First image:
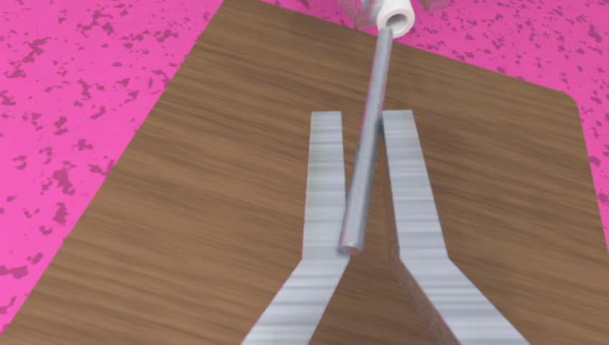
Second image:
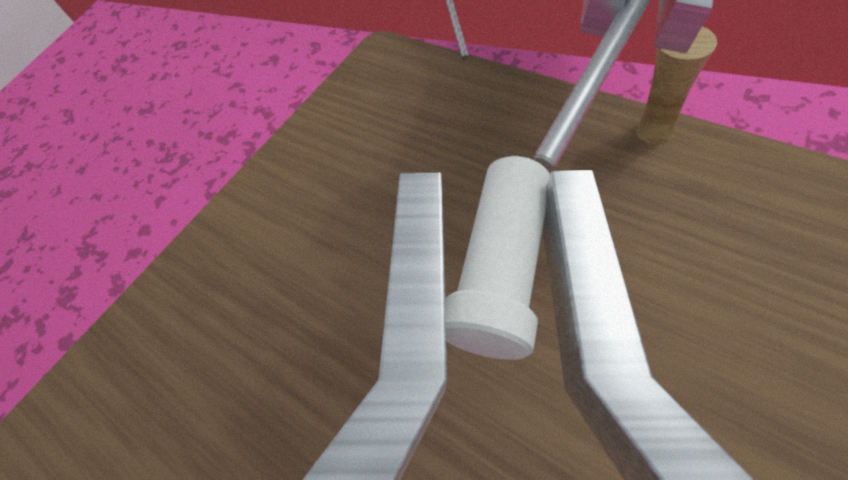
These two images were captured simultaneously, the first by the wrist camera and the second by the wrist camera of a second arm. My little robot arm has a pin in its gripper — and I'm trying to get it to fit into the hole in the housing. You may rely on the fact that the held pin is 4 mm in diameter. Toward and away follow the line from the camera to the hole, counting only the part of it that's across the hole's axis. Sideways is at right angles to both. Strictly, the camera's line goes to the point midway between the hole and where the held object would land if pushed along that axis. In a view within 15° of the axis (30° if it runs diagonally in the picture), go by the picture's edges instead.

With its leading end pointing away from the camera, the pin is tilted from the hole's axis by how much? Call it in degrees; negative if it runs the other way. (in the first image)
14
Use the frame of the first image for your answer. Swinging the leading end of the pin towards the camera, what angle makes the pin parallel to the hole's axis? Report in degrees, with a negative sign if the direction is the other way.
14
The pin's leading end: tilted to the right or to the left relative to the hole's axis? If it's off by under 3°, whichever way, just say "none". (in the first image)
Right
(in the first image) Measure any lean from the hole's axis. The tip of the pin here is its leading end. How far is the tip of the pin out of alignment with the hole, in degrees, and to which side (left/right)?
12 degrees, right
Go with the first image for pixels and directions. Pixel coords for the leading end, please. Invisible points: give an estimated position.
(385, 32)
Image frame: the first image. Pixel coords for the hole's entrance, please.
(396, 24)
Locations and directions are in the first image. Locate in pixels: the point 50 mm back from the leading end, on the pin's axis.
(362, 174)
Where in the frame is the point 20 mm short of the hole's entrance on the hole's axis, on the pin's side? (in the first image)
(411, 76)
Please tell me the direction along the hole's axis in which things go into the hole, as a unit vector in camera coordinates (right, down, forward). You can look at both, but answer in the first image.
[-0.06, -0.87, 0.49]
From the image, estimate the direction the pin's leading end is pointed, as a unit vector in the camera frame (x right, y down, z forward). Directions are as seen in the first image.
[0.23, -0.78, 0.58]
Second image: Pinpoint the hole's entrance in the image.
(518, 175)
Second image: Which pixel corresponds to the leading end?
(543, 164)
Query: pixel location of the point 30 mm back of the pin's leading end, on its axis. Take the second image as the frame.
(616, 36)
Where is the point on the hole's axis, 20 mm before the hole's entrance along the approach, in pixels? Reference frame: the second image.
(537, 87)
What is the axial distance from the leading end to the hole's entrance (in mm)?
3.3 mm
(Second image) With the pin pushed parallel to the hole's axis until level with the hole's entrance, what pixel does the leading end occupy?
(540, 179)
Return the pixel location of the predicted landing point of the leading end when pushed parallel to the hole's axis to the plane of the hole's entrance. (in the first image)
(383, 25)
